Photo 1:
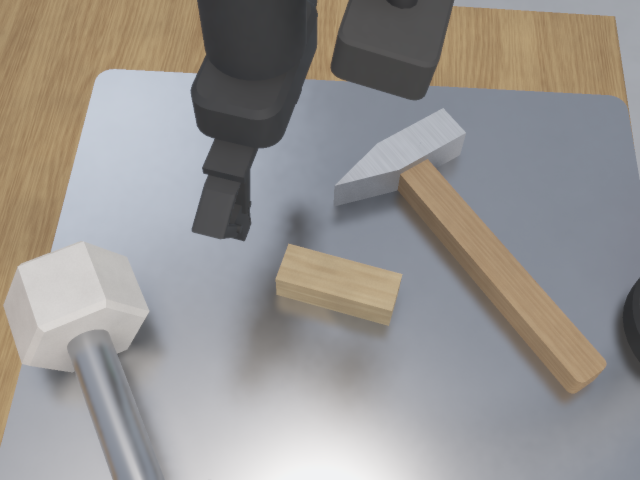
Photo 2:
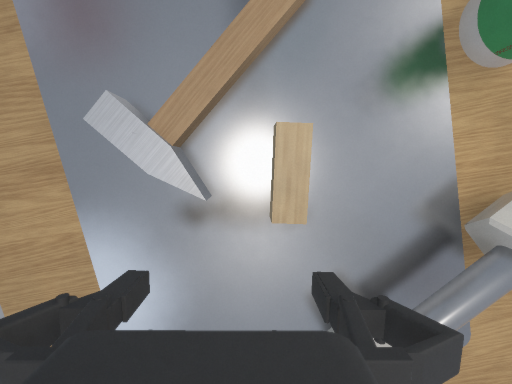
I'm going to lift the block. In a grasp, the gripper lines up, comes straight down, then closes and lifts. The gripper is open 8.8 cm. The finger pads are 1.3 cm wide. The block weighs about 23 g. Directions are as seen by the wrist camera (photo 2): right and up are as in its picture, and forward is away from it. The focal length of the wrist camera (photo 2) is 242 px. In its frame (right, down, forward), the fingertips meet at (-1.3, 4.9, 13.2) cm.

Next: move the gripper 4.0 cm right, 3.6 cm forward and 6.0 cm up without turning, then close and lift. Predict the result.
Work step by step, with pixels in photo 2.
Open fingertips: (231, 175) and (357, 177)
Their height above the table: 2.4 cm
Way in: clear.
Between the pads: nothing. They close 0.3 cm short of it.
Answer: The fingers miss it, and close on air.

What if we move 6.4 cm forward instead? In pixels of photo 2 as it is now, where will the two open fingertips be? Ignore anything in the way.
(184, 252) and (293, 253)

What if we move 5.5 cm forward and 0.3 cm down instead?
(181, 258) and (295, 259)

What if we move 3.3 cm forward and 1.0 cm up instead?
(171, 248) and (300, 250)

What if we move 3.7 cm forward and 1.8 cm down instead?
(173, 288) and (299, 289)

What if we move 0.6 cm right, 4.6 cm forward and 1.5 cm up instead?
(186, 237) and (305, 238)

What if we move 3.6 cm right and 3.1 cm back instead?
(205, 309) and (415, 310)

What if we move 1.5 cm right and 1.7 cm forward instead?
(186, 271) and (329, 272)

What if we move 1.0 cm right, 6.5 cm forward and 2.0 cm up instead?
(197, 226) and (305, 228)
